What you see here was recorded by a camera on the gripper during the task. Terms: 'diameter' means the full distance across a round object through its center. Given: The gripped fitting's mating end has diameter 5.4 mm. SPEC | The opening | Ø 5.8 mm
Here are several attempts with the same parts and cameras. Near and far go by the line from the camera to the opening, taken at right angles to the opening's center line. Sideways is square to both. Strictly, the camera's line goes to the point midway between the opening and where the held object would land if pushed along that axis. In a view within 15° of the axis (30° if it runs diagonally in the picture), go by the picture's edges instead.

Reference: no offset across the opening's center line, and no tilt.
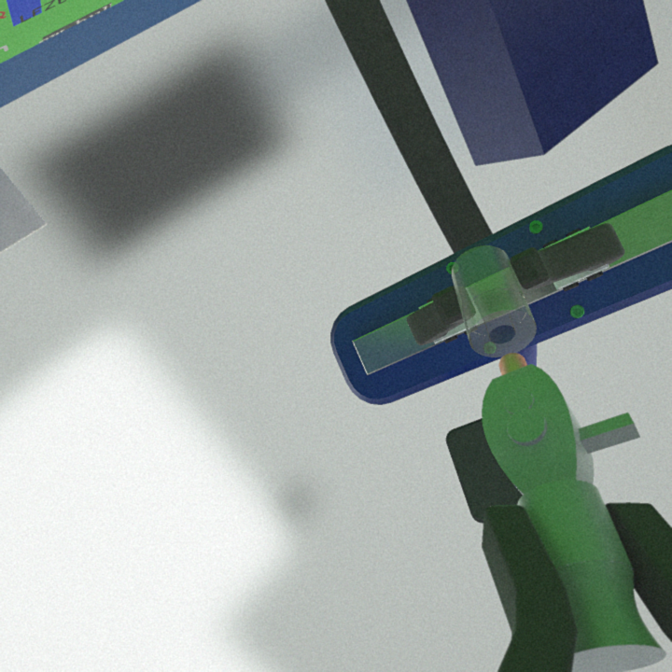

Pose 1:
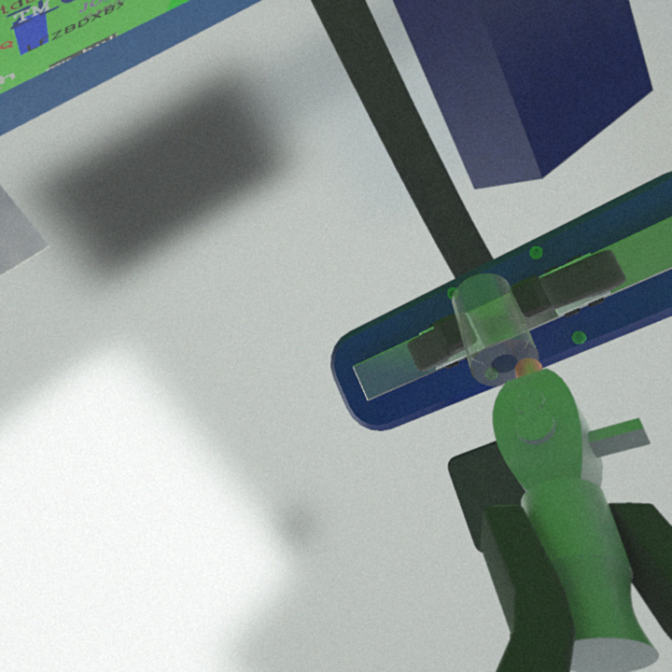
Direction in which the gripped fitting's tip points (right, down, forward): [0.09, -0.66, 0.74]

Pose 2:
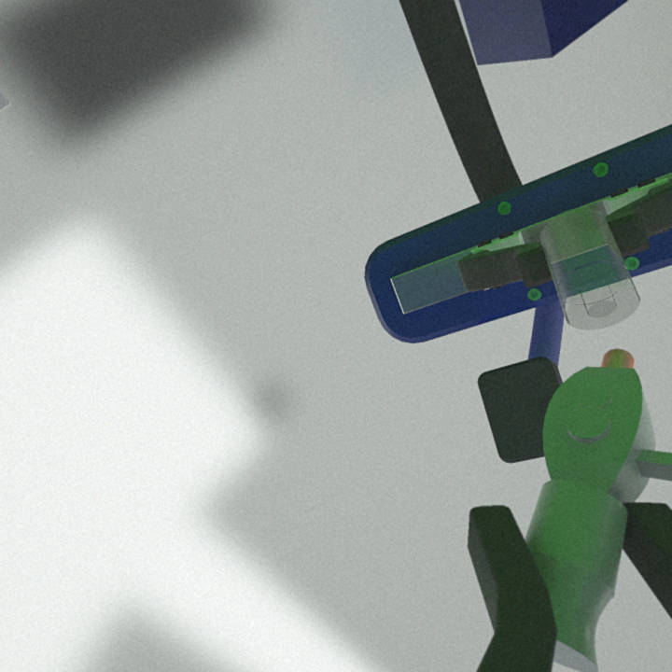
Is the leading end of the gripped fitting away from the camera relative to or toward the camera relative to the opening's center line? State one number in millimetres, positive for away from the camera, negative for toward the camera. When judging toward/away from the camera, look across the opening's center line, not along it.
-1.3
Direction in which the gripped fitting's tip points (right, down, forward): [0.46, -0.73, 0.50]

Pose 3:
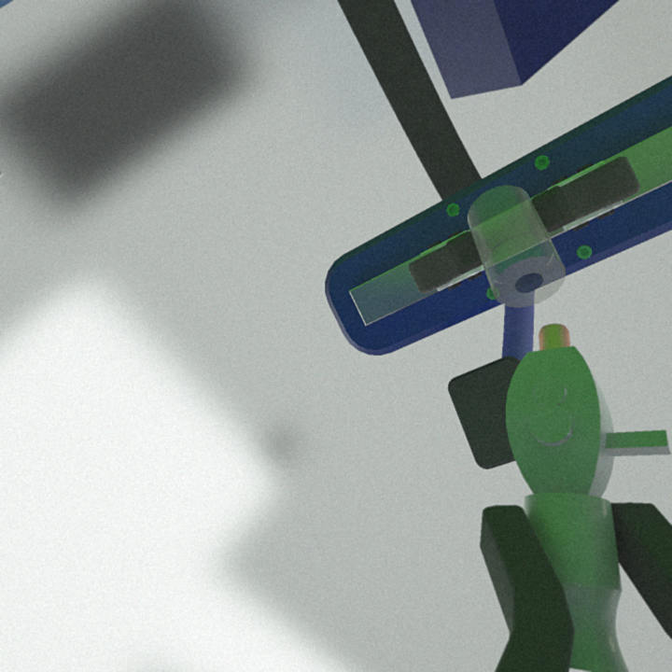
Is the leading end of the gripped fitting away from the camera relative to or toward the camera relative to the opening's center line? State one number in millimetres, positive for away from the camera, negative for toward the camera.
1.0
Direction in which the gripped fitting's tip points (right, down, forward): [0.12, -0.89, 0.44]

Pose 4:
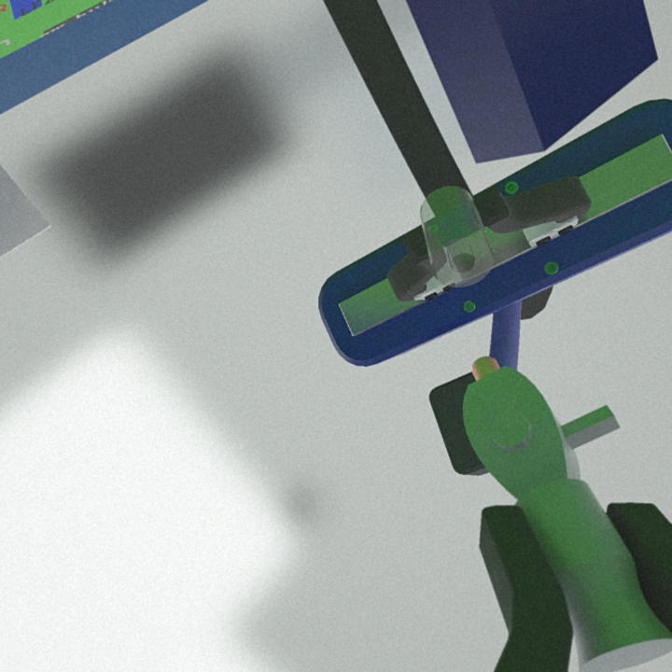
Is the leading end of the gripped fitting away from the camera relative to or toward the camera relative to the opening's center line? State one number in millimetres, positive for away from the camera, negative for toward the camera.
7.0
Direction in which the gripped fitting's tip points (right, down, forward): [-0.15, -0.68, 0.72]

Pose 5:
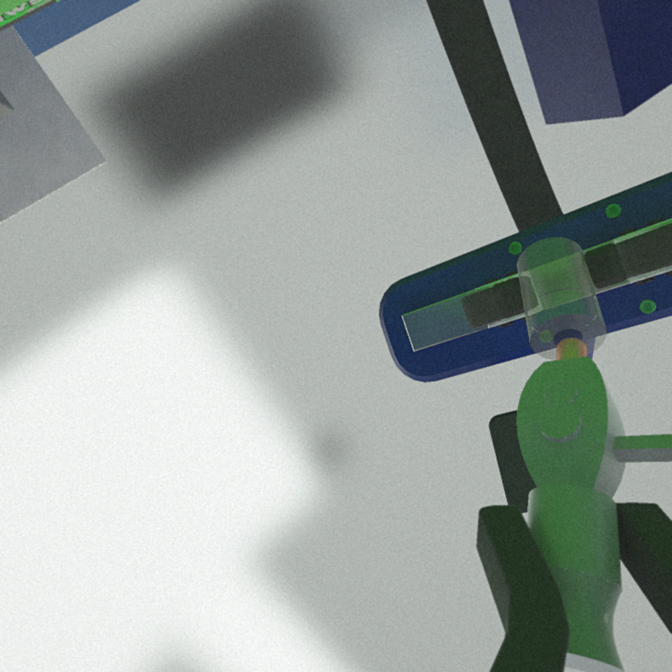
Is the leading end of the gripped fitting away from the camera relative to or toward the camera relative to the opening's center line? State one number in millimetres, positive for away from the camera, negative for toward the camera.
-1.7
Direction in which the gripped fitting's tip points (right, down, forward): [0.25, -0.80, 0.55]

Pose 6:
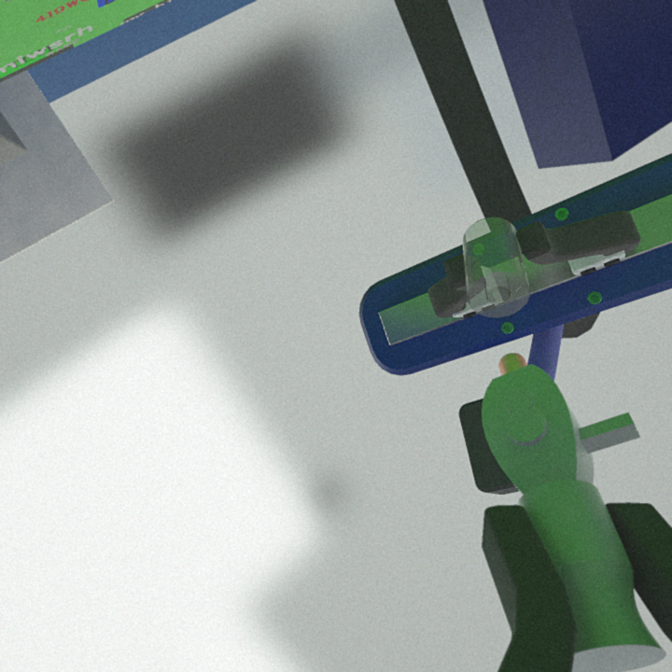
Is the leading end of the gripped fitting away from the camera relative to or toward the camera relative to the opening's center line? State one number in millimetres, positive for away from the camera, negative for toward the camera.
-1.6
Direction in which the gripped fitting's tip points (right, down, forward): [0.00, -0.70, 0.72]

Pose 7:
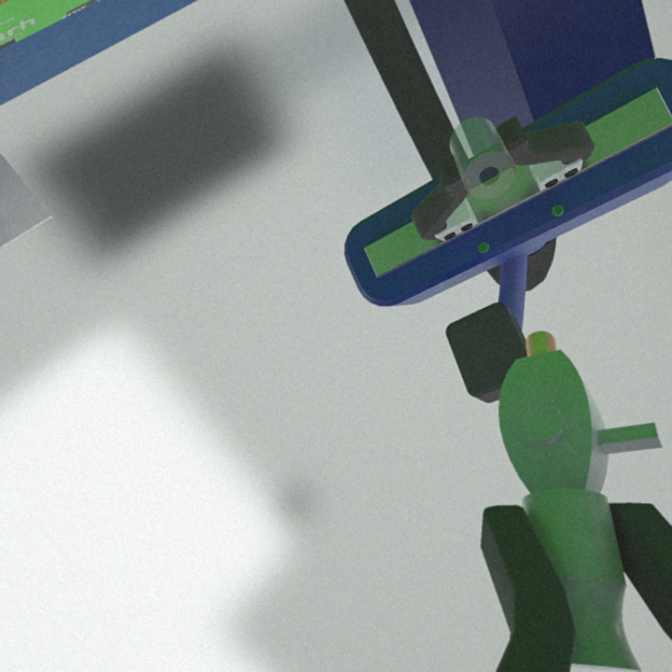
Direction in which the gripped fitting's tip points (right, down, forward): [0.08, -0.84, 0.53]
